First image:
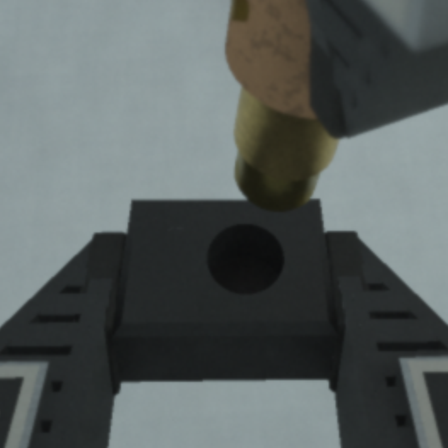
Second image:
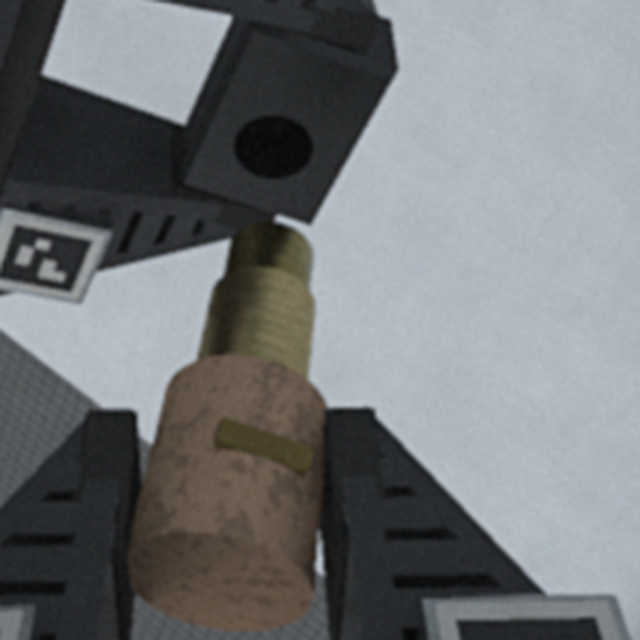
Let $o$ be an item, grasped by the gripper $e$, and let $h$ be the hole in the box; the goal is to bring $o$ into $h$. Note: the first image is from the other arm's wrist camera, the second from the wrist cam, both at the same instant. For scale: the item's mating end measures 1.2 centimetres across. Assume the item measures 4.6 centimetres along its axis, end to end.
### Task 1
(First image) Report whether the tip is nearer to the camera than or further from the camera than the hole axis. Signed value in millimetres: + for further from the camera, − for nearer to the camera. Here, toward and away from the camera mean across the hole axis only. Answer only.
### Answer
2

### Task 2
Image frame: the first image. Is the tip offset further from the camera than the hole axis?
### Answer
Yes

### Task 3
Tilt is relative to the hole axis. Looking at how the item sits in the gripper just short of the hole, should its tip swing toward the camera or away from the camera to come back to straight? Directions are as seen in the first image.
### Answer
Its tip should swing 3° toward the camera.

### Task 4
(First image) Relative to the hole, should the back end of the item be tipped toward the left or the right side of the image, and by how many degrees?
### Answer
Toward the left side, 6 degrees

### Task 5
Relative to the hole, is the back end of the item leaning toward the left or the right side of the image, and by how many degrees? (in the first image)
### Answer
Toward the right side, 6 degrees
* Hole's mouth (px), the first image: (245, 257)
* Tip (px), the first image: (274, 176)
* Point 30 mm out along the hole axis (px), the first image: (250, 129)
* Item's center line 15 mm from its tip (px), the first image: (291, 109)
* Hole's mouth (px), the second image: (273, 147)
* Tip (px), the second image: (271, 250)
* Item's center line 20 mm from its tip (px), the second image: (252, 370)
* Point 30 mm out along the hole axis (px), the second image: (267, 291)
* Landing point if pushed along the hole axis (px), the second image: (275, 170)
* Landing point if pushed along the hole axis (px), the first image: (269, 246)

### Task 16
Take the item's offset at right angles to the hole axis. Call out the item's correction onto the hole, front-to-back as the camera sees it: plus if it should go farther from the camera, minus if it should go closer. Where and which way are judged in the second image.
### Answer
-4 mm

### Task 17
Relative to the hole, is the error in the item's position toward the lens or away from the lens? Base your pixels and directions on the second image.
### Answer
Away from the lens

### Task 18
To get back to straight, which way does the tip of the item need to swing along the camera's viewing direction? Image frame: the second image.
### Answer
Away from the camera
